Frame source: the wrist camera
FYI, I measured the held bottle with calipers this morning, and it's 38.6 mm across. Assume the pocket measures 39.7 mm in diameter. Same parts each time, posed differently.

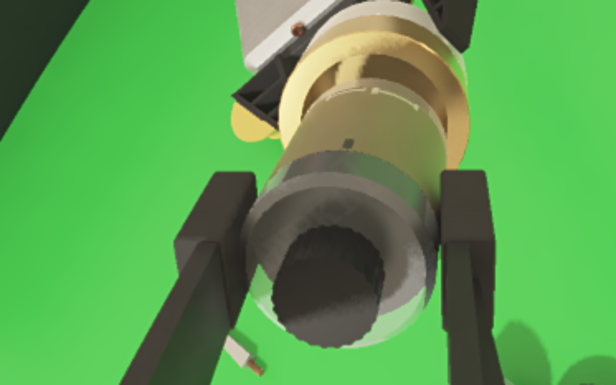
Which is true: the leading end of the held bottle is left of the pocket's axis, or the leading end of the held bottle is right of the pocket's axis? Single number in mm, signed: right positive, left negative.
1.1
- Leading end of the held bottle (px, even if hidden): (372, 147)
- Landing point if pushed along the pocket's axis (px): (376, 133)
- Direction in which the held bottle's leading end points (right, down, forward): [0.04, -0.41, 0.91]
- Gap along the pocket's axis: 10.8 mm

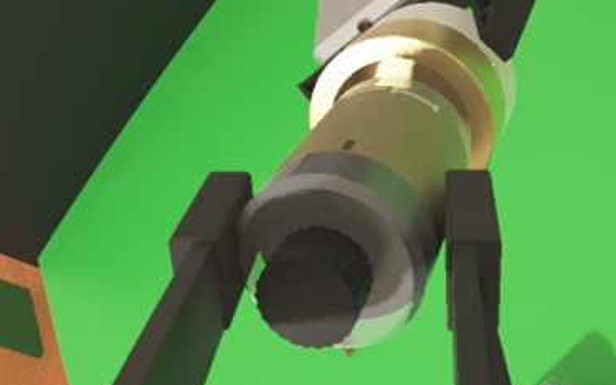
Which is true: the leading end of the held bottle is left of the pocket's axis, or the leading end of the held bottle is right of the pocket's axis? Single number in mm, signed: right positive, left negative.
3.0
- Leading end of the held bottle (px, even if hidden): (397, 146)
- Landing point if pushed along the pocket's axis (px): (409, 129)
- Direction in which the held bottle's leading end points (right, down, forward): [0.18, -0.42, 0.89]
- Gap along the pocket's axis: 12.2 mm

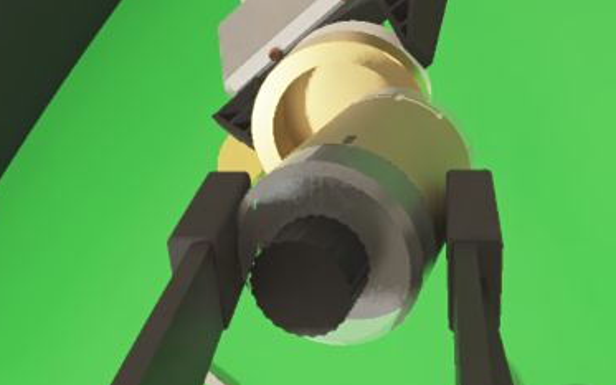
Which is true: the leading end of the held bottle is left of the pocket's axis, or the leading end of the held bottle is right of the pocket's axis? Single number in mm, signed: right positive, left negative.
18.3
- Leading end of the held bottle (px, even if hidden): (403, 158)
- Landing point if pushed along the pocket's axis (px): (406, 133)
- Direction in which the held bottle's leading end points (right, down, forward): [0.20, -0.34, 0.92]
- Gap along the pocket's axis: 24.4 mm
